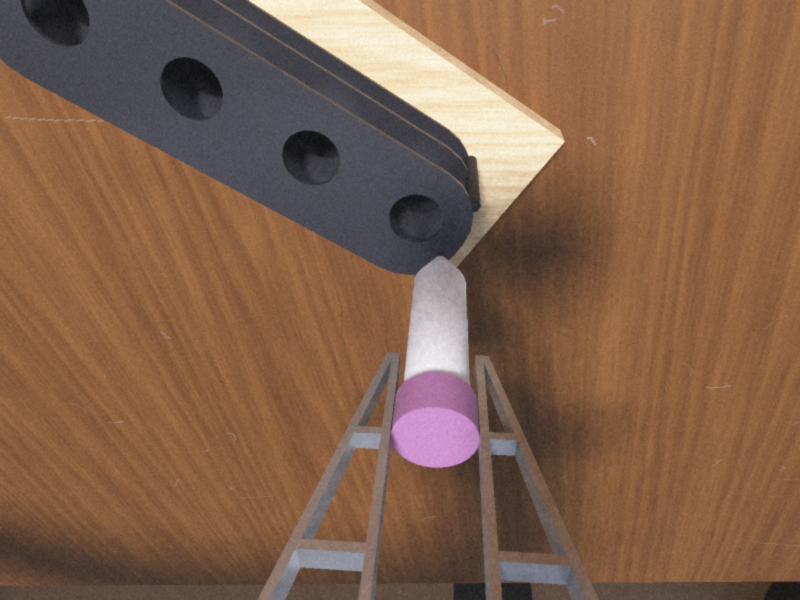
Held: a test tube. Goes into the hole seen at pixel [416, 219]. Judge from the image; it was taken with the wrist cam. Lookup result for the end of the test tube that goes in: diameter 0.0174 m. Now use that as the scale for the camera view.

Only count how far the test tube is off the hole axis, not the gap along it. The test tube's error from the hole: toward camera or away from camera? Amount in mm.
Away from camera, 15.7 mm.
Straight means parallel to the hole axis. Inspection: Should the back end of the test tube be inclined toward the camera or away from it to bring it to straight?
The back end should be inclined 4° away from the camera.
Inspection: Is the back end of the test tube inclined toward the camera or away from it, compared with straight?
The back end is inclined 4° toward the camera.
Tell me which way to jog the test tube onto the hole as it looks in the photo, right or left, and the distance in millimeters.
Left, 9.2 millimeters
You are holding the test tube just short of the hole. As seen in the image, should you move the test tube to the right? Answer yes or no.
No
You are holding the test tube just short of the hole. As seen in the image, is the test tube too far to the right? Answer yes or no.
Yes
